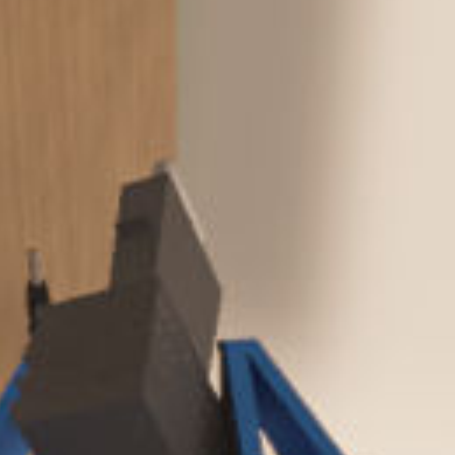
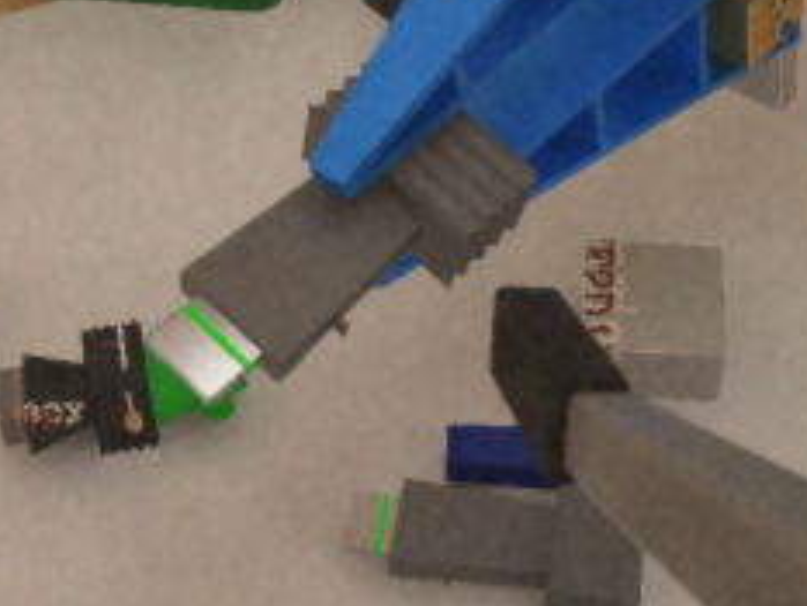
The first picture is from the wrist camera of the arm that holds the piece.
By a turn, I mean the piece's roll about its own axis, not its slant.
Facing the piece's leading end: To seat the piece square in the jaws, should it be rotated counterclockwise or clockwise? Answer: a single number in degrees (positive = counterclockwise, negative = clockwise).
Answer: 19
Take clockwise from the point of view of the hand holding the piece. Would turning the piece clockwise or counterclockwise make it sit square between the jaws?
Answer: clockwise
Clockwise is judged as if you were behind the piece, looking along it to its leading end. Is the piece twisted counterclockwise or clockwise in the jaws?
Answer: counterclockwise
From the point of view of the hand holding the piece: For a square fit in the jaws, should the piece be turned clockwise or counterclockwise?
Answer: clockwise
